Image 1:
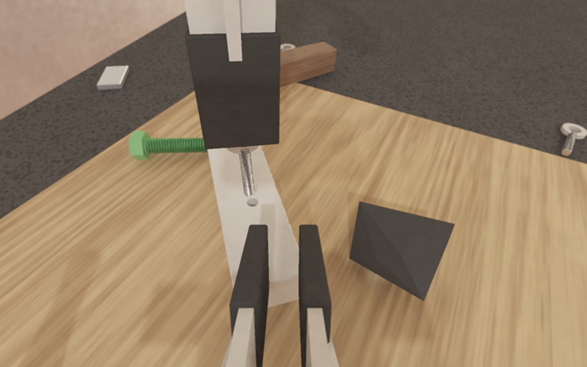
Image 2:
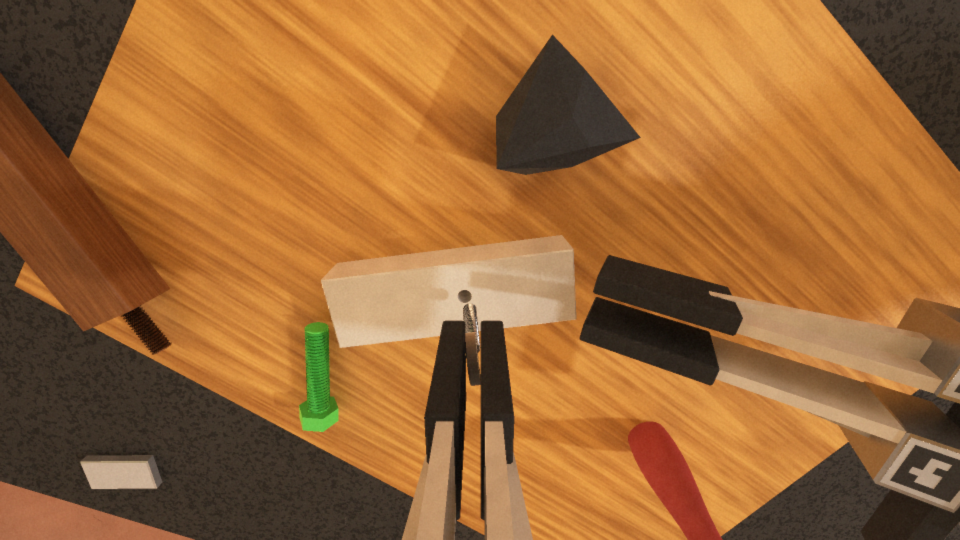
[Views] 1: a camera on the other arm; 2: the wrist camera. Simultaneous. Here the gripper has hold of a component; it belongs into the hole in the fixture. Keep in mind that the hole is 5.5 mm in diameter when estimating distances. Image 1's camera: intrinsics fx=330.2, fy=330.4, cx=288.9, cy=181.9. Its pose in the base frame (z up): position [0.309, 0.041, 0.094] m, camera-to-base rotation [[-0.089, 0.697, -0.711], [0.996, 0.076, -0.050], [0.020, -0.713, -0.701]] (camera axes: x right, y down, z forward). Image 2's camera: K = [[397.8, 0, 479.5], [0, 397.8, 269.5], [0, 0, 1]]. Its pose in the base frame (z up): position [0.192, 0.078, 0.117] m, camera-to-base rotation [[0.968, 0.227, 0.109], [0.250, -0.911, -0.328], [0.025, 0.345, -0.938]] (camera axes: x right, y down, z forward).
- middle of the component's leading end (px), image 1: (249, 192)
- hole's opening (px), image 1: (252, 202)
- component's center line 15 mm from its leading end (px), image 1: (246, 168)
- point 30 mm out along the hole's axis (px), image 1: (248, 153)
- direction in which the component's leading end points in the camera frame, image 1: [-0.01, 0.69, 0.72]
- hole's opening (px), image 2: (464, 296)
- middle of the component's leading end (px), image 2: (469, 308)
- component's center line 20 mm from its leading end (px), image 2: (471, 337)
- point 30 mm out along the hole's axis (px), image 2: (463, 335)
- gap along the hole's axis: 8.7 mm
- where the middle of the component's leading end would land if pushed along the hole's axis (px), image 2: (469, 298)
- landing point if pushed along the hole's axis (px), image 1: (250, 205)
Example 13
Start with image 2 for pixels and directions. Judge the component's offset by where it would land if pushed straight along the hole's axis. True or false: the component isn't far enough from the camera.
False
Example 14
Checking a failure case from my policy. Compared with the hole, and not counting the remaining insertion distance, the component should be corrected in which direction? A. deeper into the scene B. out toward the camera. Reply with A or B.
B
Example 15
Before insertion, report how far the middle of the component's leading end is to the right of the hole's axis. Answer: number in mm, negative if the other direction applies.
2.0
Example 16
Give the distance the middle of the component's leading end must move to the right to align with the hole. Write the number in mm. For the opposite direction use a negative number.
-2.0
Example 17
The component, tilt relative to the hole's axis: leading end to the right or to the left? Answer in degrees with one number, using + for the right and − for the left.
-2
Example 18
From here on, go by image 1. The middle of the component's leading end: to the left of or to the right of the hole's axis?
left
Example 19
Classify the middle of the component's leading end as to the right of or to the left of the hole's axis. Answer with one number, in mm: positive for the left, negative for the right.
1.0
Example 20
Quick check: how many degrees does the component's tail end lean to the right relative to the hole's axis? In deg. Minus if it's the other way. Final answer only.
-1
